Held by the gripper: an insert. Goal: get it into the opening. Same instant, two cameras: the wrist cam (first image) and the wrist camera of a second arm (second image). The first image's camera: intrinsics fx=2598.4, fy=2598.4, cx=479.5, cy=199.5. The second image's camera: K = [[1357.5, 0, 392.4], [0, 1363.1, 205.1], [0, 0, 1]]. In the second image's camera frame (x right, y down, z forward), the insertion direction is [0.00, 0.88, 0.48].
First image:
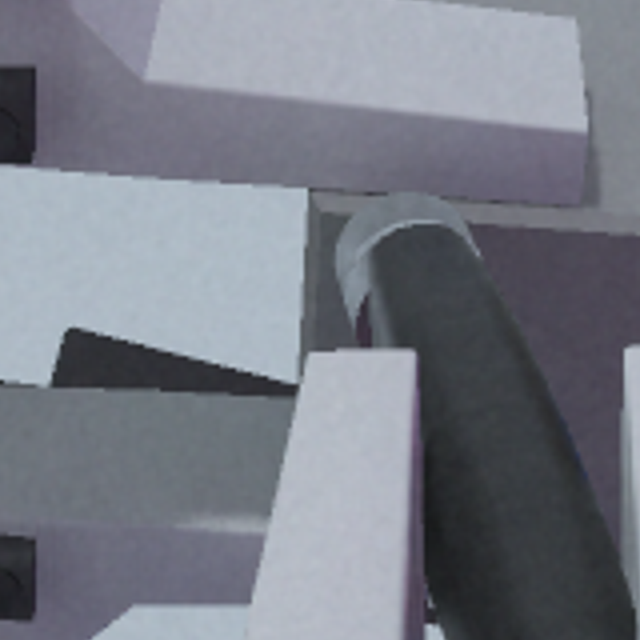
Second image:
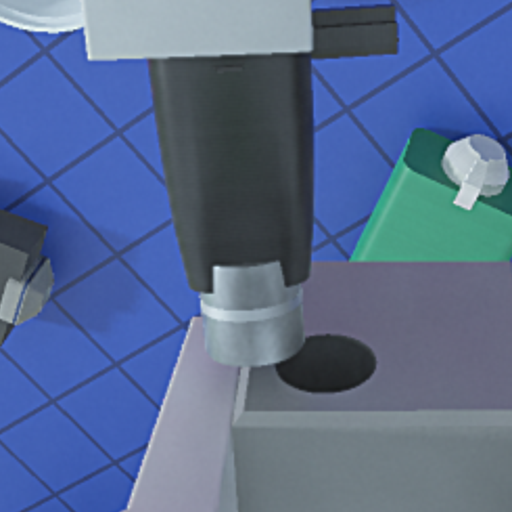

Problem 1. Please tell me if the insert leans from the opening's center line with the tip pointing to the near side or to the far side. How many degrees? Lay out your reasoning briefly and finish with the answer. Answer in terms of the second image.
If it were straight, the insert would be seen about 55° from end-on
It's seen about 67° from end-on
Its rear end leans 67 - 55 = 12° to the far side, so its tip points to the near side
Final answer: near side, 12°
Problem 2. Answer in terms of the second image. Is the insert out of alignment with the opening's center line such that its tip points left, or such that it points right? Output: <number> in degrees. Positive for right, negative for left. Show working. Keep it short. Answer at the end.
Tip at [255, 347]
30 mm back along its center line: [230, 63]
If it were straight, that would be at [240, 81]
The difference has a component of 11.0 px left
At about 10.5 px/mm, that's 11.0 / 10.5 = 1.0 mm
Its rear end leans asin(1.0 / 30) = 2° that way, so its tip points right
Final answer: 2
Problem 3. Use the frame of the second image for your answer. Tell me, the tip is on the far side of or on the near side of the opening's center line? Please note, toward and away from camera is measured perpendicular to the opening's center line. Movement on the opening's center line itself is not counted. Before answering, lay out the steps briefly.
The second image: tip at [255, 347], opening at [326, 362]
The first image: tip at [402, 252], opening at [424, 311]
Let g be the gap along the axis, d the offset away from the second image's camera, and s the offset to the right in the second image
s ≈ -7.3 mm
In the second image it looks 1.9 mm out along the axis: 0.81 g + 0.58 d + 0.02 s = 1.9
In the first image it looks -1.8 mm across the axis (right is positive): 1.0 d + 0.05 s = -1.8
Solving: g = 3.6 mm, d = -1.4 mm
Final answer: near side
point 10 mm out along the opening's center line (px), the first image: [421, 382]
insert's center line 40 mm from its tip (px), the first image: [514, 556]
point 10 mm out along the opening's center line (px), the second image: [323, 283]
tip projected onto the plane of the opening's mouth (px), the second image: [257, 374]
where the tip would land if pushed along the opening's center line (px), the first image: [404, 228]
